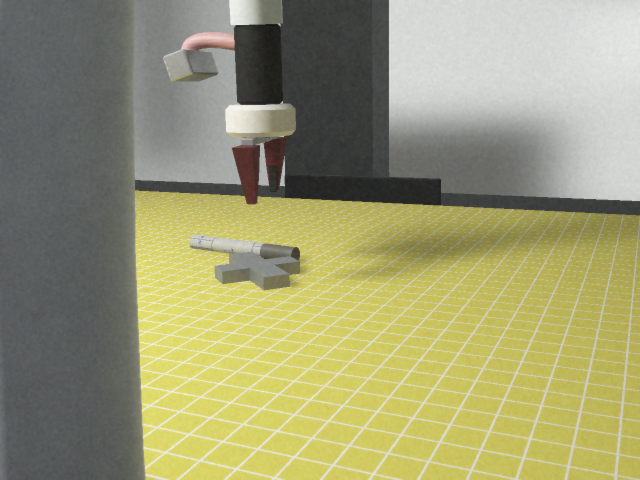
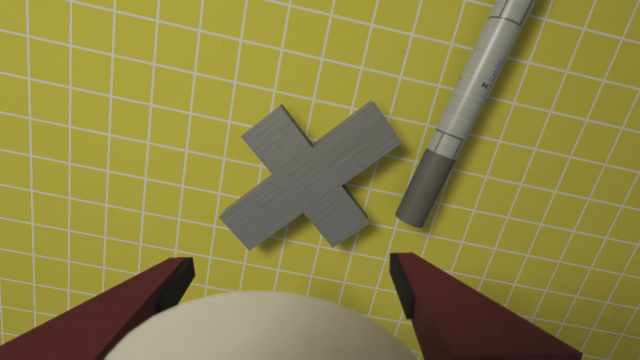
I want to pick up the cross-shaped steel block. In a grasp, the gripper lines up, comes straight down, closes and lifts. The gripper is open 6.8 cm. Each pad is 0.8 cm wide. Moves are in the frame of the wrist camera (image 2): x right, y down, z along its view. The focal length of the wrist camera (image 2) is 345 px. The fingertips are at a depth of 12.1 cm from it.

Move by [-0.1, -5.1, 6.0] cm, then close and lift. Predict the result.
A finger hits the cross-shaped steel block on the way in.
